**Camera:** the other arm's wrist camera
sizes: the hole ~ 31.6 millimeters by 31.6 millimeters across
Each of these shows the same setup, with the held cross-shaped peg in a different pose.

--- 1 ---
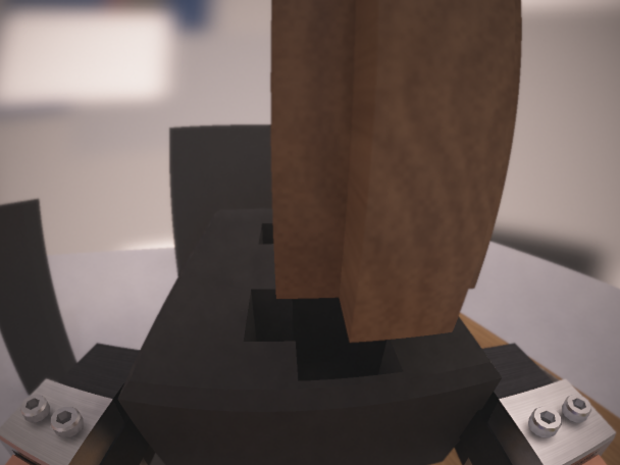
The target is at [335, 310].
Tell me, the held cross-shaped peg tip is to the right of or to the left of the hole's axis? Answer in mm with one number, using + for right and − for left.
+6
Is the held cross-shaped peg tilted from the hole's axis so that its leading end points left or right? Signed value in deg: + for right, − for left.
-1
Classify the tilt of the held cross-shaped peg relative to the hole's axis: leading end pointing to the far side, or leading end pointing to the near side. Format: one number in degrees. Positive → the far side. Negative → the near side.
+3

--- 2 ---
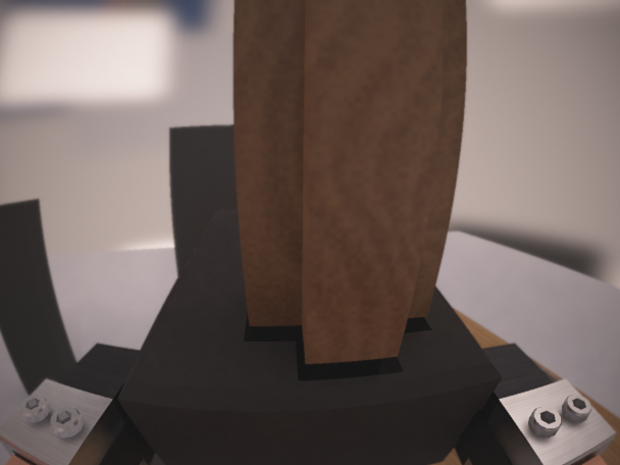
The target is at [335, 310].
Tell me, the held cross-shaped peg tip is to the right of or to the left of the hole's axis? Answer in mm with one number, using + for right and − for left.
0
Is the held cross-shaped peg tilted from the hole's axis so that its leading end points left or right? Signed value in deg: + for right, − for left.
0
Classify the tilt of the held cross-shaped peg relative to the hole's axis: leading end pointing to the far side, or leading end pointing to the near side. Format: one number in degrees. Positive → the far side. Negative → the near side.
0

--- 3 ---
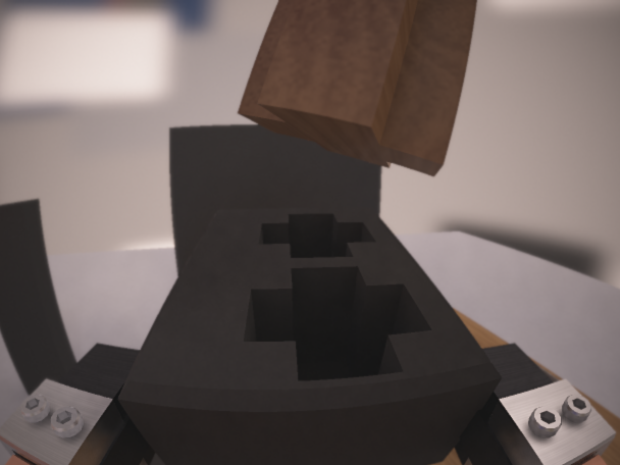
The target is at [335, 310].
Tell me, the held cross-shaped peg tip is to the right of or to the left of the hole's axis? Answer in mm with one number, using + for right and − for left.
-1
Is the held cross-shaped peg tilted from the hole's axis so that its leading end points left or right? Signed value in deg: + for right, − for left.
-14
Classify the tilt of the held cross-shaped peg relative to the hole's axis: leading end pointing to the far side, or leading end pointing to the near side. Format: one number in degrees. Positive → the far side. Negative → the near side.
-14

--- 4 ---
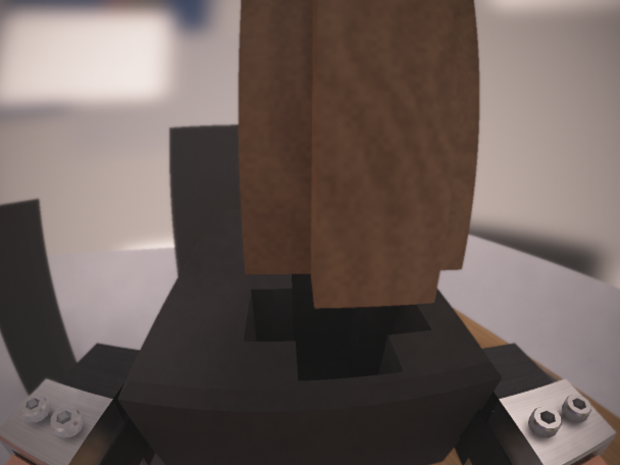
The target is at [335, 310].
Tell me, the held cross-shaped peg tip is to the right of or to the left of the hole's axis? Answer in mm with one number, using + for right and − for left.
+2
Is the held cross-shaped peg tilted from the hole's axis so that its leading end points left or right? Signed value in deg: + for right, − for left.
+1
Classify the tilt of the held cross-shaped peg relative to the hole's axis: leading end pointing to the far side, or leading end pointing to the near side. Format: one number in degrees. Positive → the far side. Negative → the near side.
-6

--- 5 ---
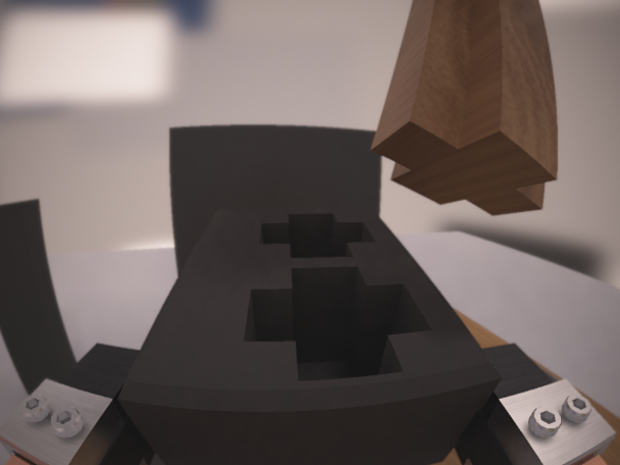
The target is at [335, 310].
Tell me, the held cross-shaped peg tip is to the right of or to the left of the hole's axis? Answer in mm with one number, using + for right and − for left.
+18
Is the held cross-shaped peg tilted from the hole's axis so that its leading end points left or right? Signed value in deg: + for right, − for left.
-8
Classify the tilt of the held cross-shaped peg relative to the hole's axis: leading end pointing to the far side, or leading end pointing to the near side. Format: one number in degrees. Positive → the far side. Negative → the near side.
-34
